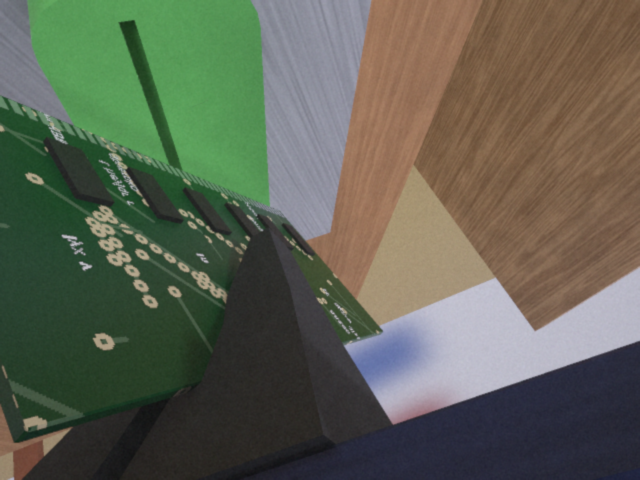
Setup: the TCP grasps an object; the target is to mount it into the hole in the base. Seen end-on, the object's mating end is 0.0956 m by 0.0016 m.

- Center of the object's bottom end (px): x=174, y=170
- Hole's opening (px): x=182, y=186
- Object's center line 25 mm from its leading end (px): x=231, y=246
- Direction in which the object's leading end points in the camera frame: [-0.61, -0.69, 0.39]
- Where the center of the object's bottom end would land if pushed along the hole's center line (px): x=162, y=132
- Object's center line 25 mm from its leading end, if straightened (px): x=202, y=259
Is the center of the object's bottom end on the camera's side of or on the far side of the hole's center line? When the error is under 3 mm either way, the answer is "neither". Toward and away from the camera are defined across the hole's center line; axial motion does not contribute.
Camera's side
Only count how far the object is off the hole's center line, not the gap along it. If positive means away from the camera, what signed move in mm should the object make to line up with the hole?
+20.9 mm
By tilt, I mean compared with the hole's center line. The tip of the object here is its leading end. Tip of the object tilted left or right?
Left
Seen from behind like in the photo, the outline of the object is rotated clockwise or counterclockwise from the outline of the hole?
counterclockwise
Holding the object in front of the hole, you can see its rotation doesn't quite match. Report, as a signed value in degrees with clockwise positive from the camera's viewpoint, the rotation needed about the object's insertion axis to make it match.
+36.1 degrees
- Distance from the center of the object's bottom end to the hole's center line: 20.9 mm
